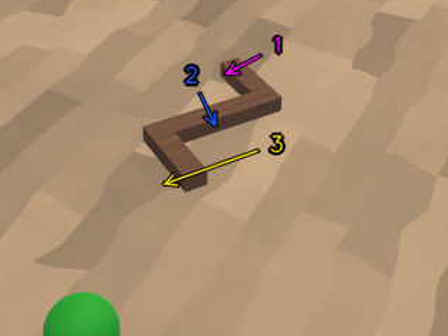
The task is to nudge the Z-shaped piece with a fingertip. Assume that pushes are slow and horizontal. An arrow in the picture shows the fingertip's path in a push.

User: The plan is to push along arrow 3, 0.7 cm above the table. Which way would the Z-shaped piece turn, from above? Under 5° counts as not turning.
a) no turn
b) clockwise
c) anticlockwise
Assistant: b
